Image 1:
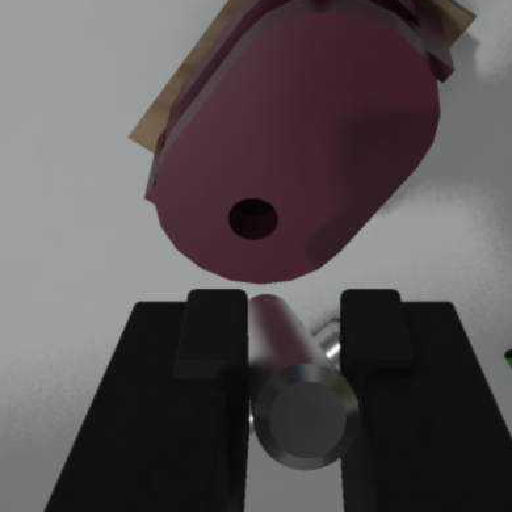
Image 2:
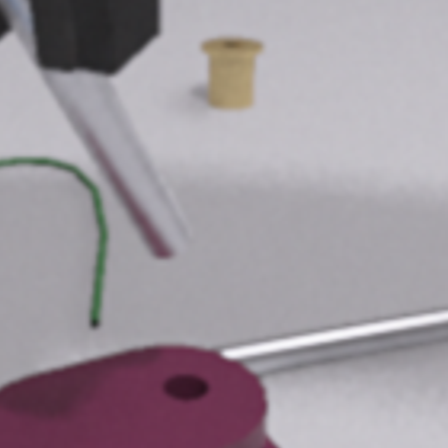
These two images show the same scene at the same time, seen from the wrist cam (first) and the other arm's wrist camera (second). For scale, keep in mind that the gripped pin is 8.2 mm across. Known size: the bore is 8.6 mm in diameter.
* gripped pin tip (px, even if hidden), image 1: (265, 321)
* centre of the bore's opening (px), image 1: (253, 219)
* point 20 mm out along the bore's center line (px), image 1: (248, 290)
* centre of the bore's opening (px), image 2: (185, 387)
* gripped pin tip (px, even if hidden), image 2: (169, 242)
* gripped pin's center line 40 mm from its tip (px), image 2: (85, 94)
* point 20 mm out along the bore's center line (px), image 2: (188, 292)
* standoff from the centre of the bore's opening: 29.8 mm
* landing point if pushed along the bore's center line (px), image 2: (166, 387)
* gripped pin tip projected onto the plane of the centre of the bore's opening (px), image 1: (270, 210)
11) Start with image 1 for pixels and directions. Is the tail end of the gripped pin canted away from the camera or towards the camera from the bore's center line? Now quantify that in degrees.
towards, 34 deg
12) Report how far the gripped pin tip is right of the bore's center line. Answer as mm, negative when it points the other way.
2.9
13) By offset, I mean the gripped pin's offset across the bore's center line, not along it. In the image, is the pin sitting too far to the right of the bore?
Yes
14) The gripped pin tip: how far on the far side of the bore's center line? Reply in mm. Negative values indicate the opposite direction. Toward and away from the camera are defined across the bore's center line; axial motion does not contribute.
-2.0
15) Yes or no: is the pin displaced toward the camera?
Yes
